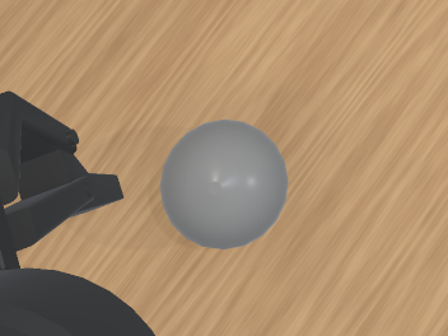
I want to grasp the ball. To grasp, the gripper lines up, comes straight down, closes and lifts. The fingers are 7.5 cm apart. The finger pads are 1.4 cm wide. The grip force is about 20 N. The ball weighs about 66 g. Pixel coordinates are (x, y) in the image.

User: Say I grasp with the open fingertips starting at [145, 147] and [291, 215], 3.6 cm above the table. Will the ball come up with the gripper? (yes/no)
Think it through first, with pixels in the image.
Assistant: Way in: clear.
The fingers overlap it by 2.3 cm from their tips.
Width at the pads: 5.6 cm
Once gripped, the pads press on it about 10° from head-on.
Weight: about 66 g
Center of mass: [225, 182], 0.0 cm horizontally from the middle of where it's gripped
The pads can hold that.
Answer: yes
